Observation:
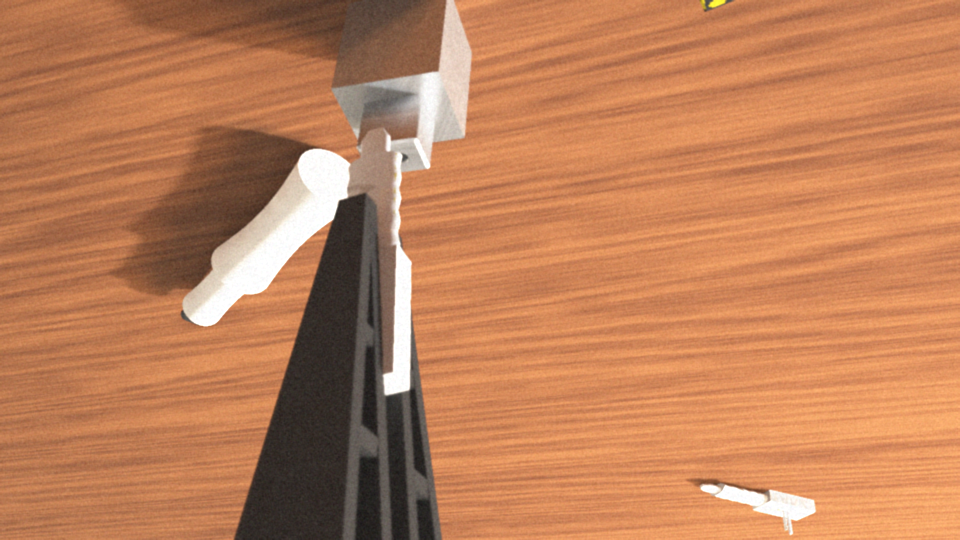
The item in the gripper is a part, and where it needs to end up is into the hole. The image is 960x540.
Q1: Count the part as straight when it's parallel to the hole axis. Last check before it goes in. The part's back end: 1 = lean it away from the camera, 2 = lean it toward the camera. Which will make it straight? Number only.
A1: 1
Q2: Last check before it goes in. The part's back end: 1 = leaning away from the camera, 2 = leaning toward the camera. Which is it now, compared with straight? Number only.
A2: 2
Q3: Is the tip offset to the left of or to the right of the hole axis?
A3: left
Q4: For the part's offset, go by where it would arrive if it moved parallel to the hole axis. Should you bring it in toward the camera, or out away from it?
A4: Out away from it
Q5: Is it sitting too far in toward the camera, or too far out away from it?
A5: Too far in toward the camera
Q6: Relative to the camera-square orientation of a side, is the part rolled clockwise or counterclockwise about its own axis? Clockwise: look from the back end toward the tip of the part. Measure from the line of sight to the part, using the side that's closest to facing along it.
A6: counterclockwise
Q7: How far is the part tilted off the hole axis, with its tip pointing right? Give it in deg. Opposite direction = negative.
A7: -4
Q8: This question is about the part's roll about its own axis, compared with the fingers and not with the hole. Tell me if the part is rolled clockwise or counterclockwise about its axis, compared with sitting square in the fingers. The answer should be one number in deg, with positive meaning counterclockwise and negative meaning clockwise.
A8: 0
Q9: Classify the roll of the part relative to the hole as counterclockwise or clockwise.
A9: counterclockwise
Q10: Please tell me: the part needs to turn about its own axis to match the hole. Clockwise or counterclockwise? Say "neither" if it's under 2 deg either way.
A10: clockwise
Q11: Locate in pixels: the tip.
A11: (376, 131)
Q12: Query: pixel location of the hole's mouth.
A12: (393, 159)
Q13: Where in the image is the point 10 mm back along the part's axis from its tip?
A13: (373, 176)
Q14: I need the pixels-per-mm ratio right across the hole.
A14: 6.0
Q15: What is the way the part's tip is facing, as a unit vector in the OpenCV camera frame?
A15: [-0.04, -0.79, 0.62]
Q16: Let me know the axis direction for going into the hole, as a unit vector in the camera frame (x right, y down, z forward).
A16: [0.05, -0.82, 0.57]
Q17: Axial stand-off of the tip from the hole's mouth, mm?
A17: 1.0 mm
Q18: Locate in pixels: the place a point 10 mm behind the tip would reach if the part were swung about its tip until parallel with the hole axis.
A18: (368, 179)
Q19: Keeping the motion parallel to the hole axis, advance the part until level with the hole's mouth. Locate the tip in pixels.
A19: (376, 126)
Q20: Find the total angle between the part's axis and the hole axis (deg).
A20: 6 deg
